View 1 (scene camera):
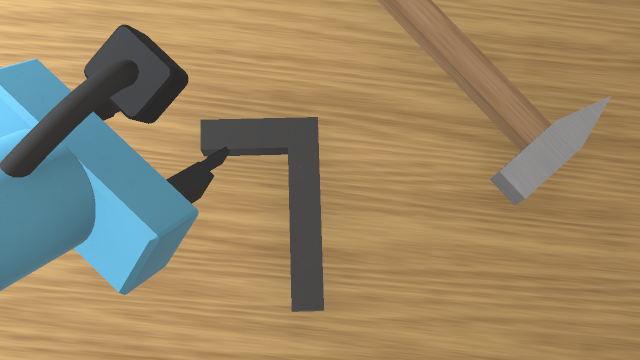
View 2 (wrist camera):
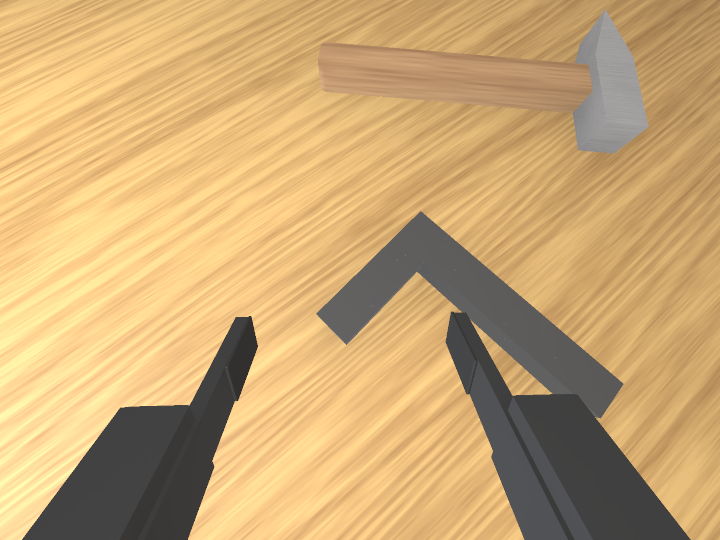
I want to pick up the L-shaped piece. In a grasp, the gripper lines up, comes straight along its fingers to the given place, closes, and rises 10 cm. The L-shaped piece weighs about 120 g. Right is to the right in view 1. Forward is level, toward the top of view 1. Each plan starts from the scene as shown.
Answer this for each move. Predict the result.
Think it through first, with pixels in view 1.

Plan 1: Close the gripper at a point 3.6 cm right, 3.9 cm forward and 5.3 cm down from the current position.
Open fingertips: (219, 68) and (277, 120)
Their height above the table: 5.1 cm
Way in: clear.
Between the pads: nothing. They close 3.2 cm to the side of it.
Answer: The fingers miss it, and close on air.

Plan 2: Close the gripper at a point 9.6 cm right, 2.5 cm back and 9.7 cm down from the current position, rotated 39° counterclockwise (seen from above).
Open fingertips: (285, 184) and (362, 189)
Their height above the table: 0.6 cm
Way in: clear.
The fingers overlap it by 3.0 cm from their tips.
Width at the pads: 2.4 cm
Once gripped, the pads press on it head-on.
Weight: about 120 g
Center of mass: (286, 189)
The pads can hold that.
Answer: It's held firmly, and lifts cleanly.

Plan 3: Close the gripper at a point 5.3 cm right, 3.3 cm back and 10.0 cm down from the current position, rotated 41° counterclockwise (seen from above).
Open fingertips: (233, 196) and (310, 198)
Their height above the table: 0.4 cm
Way in: a finger hits the L-shaped piece at (310, 228).
Answer: A finger hits the L-shaped piece on the way in.

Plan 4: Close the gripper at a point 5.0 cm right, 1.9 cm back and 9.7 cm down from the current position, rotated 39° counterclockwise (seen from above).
Open fingertips: (229, 177) and (306, 182)
Their height above the table: 0.6 cm
Way in: a finger hits the L-shaped piece at (305, 210).
Answer: A finger hits the L-shaped piece on the way in.

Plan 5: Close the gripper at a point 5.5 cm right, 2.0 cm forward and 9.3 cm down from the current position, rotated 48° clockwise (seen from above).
Open fingertips: (273, 170) and (275, 96)
Their height above the table: 1.1 cm
Way in: clear.
The fingers overlap it by 2.4 cm from their tips.
Width at the pads: 2.5 cm
Once gripped, the pads press on it head-on.
Weight: about 120 g
Center of mass: (286, 189)
The pads can hold that.
Answer: It's held firmly, and lifts cleanly.
